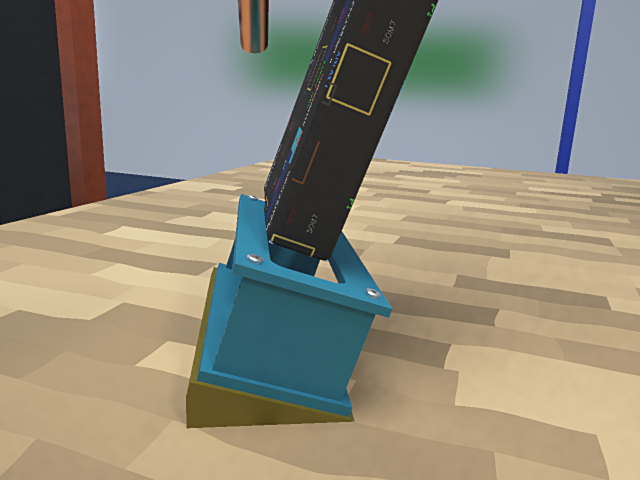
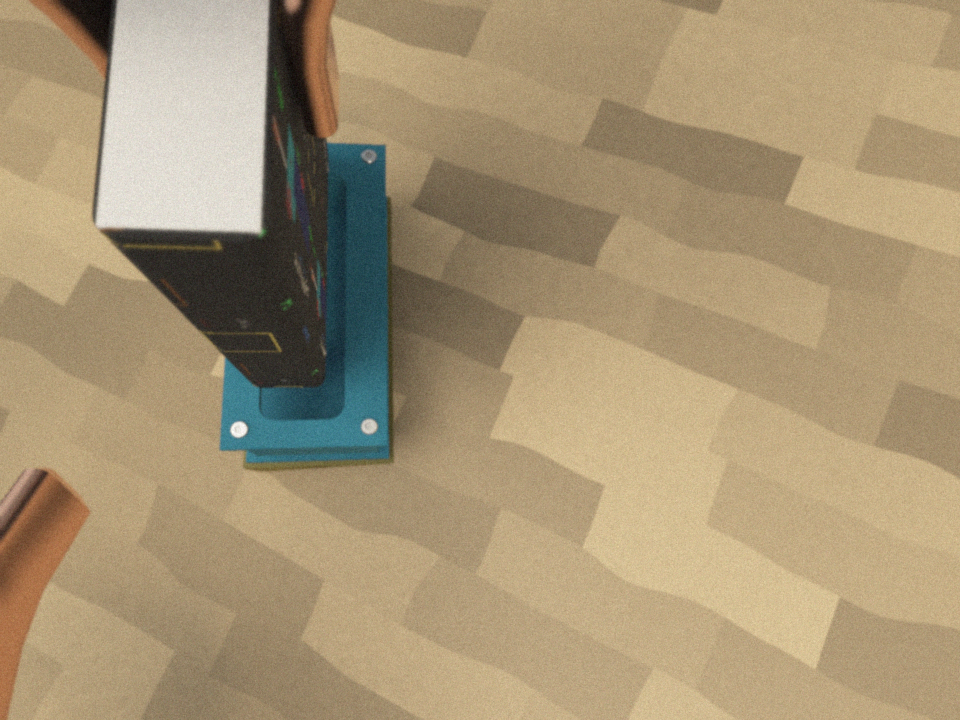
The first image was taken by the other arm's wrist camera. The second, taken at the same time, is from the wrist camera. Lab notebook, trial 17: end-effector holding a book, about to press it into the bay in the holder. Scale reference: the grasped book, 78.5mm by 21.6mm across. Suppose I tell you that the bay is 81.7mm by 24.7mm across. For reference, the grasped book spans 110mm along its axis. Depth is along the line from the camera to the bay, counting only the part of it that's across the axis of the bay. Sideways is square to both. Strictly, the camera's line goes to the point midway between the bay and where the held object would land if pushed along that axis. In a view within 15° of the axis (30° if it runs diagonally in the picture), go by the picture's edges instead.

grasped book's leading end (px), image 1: (291, 219)
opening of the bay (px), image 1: (298, 238)
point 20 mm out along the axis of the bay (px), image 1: (315, 188)
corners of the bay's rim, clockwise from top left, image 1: (263, 205), (316, 222), (348, 286), (270, 263)
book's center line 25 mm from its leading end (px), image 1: (314, 158)
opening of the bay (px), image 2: (305, 289)
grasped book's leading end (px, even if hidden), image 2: (291, 261)
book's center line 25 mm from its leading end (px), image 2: (279, 227)
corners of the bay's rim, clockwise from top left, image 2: (269, 171), (346, 173), (344, 419), (258, 421)
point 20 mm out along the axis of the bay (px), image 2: (295, 264)
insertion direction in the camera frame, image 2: [-0.13, 0.25, 0.96]
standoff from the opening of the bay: 4.7 mm
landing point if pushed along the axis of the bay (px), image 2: (293, 267)
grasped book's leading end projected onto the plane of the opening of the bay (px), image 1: (287, 230)

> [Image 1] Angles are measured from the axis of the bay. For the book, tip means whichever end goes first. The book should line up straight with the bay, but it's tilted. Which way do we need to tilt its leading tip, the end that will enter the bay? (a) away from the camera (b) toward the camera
b

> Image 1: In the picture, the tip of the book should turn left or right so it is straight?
right

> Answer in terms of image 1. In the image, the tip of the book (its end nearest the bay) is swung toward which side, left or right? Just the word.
left

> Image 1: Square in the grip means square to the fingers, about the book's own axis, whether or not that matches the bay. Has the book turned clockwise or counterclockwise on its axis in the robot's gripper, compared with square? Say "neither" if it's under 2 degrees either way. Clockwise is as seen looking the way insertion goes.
neither

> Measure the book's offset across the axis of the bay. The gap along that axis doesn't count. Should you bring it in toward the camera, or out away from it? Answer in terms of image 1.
In toward the camera

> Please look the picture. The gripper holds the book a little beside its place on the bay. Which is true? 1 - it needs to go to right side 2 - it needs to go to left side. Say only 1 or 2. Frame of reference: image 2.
1

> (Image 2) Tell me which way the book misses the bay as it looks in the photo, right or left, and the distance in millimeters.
Left, 1.0 millimeters

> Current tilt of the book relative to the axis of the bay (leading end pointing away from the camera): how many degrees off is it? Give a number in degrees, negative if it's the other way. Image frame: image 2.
2.9

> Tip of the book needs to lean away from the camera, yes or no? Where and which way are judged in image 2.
No
